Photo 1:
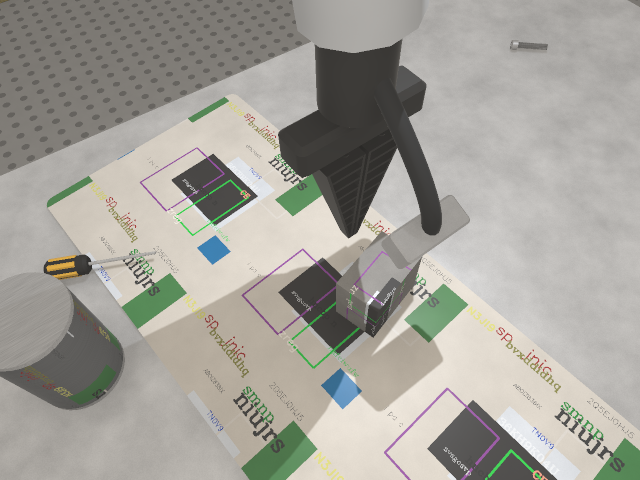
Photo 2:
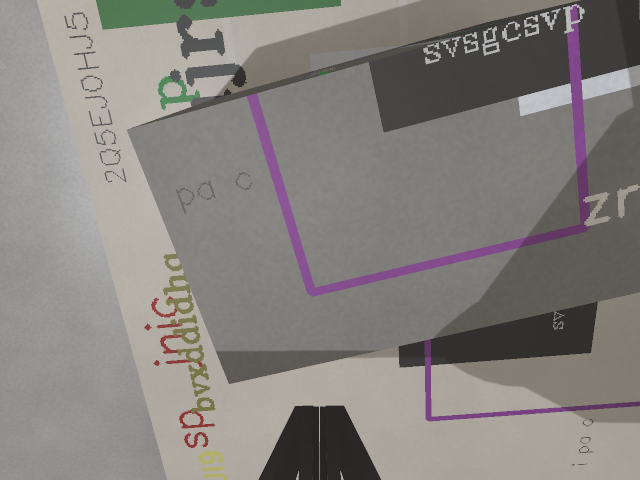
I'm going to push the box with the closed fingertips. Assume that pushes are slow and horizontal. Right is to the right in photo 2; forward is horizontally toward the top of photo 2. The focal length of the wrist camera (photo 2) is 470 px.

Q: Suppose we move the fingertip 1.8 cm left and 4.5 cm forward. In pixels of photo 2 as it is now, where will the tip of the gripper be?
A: (226, 244)

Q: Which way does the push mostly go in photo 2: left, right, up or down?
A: up

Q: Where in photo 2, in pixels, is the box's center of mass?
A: (379, 172)

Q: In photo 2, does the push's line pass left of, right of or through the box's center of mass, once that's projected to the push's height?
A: Left of it

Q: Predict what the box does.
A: It slides, and turns clockwise by about 30° (seen from above).
